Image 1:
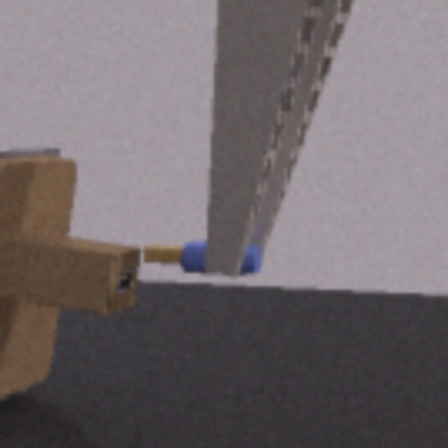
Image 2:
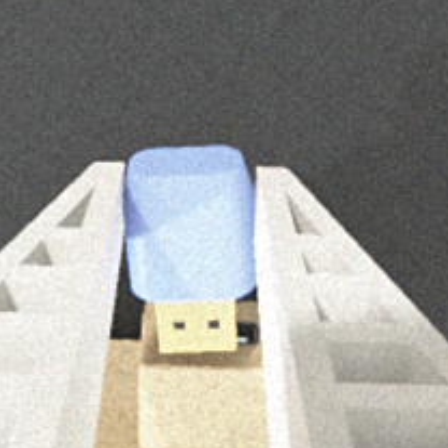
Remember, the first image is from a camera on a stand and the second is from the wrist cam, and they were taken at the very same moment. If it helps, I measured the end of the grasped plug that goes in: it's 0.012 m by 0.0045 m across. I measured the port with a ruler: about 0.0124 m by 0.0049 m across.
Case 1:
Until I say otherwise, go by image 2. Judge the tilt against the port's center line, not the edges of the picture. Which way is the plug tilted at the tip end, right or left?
Right
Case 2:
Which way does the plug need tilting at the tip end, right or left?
Left
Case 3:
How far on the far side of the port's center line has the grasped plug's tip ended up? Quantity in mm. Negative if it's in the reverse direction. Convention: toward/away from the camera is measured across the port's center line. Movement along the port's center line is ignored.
-8.9
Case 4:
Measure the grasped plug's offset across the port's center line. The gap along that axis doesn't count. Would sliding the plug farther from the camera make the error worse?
No
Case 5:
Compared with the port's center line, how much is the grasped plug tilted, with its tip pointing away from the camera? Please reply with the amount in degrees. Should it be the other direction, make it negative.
4
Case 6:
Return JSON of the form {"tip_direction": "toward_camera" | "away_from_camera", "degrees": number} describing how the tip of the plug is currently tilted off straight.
{"tip_direction": "away_from_camera", "degrees": 4}
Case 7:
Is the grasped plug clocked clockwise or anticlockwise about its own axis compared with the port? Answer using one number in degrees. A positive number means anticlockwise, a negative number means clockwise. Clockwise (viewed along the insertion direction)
0
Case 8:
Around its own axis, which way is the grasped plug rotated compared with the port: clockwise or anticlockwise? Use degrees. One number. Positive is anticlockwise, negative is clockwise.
0
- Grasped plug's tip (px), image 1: [147, 253]
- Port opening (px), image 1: [124, 280]
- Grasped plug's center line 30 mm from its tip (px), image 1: [246, 260]
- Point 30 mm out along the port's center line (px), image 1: [221, 296]
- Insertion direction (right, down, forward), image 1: [-0.98, -0.14, 0.14]
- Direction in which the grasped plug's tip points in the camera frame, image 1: [-1.00, -0.07, 0.05]
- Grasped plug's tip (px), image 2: [198, 342]
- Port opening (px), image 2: [218, 332]
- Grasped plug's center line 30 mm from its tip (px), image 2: [187, 182]
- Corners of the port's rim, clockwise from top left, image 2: [182, 322], [254, 324], [255, 342], [181, 340]
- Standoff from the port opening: 4.8 mm
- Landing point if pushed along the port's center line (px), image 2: [197, 366]
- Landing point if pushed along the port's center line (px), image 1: [132, 250]
